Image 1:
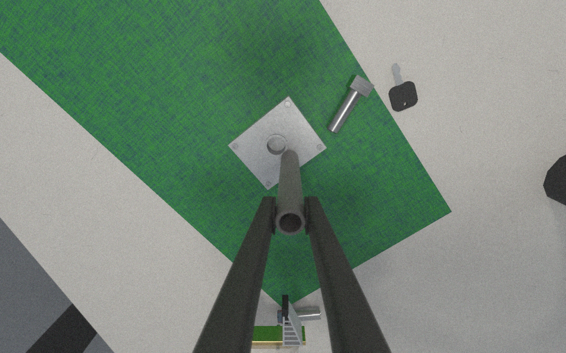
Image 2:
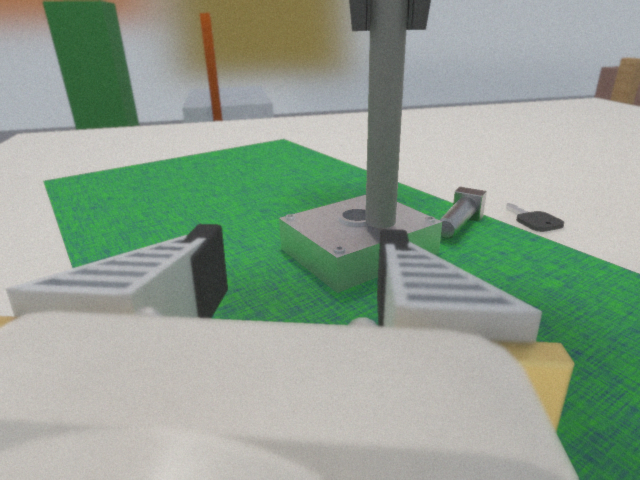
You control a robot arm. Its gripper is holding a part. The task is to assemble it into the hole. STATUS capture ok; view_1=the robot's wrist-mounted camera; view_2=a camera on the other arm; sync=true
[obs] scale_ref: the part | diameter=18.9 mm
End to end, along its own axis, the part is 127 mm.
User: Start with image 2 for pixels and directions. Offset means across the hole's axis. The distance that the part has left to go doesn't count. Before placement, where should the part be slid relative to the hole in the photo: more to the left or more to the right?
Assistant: It should be slid more to the left.
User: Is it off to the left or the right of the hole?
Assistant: right
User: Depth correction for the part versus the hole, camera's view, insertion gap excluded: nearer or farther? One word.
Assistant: farther
